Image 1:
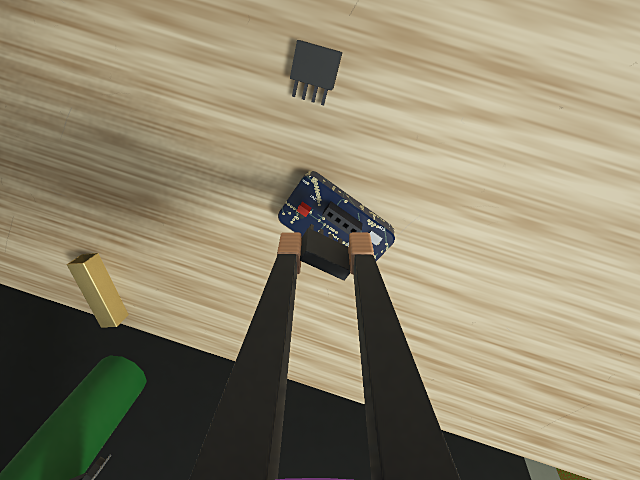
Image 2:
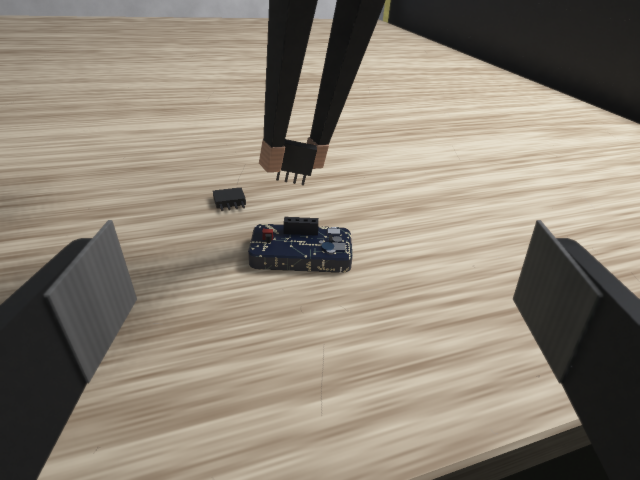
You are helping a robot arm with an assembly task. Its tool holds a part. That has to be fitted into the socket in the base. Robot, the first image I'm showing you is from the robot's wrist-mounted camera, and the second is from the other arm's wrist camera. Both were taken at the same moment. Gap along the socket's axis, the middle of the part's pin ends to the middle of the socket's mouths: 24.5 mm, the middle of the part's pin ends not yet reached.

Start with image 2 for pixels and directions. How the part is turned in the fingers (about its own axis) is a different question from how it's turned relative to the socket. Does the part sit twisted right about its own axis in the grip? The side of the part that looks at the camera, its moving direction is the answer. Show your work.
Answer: Across its leading end, its midline runs from [276, 179] to [303, 184]
Square in the fingers, that would run from [277, 183] to [301, 181]
So it's rolled about 30° left
Answer: no
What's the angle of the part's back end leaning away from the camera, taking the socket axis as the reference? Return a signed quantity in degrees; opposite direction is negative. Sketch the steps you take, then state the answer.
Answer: Leading end at [290, 182]
20 mm back along its center line: [296, 151]
If it were straight, that would be at [290, 150]
The difference has a component of 0.2 px towards the camera
At about 0.73 px/mm, that's 0.2 / 0.73 = 0.3 mm
Its back end leans asin(0.3 / 20) = 1° that way, so its leading end points away from the camera
Answer: -1
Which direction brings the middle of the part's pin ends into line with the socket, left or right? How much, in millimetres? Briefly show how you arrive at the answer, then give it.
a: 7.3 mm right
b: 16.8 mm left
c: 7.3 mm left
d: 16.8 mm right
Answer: Leading end at [290, 182], socket at [301, 220]
Gap along the axis ≈ 24.5 mm
Pushed straight in, it lands at [289, 217]
Its miss has a component of 11.7 px left
Scale that way ≈ 1.61 px/mm
Offset = 11.7 / 1.61 = 7.3 mm
Answer: a
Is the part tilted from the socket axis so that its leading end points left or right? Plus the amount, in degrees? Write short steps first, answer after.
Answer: Leading end at [290, 182]
20 mm back along its center line: [296, 151]
If it were straight, that would be at [290, 150]
The difference has a component of 6.5 px right
At about 1.77 px/mm, that's 6.5 / 1.77 = 3.7 mm
Its back end leans asin(3.7 / 20) = 11° that way, so its leading end points left
Answer: left, 11°
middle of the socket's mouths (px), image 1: [341, 223]
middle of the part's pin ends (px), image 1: [325, 232]
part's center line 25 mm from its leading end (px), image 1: [325, 266]
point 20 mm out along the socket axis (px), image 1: [337, 240]
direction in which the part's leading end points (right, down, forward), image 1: [0.03, -0.56, 0.83]
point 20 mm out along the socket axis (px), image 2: [302, 191]
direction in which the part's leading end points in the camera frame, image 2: [-0.24, 0.79, 0.56]
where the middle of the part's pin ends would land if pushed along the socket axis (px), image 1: [332, 211]
